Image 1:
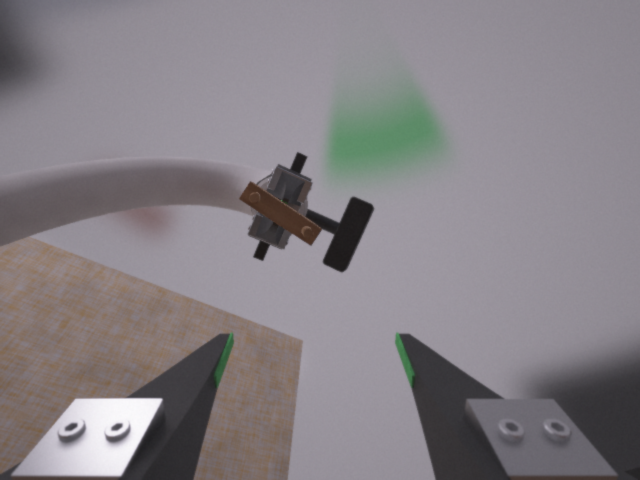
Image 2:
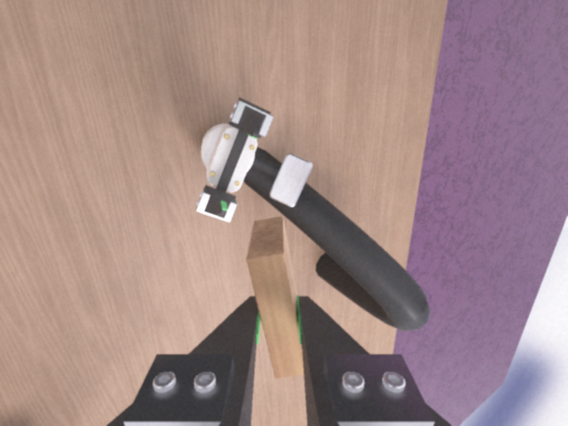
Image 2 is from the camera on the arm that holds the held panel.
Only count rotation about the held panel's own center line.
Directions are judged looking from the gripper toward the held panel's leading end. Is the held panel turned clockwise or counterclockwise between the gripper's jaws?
Counterclockwise
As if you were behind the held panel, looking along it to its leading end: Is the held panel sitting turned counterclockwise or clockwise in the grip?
Counterclockwise
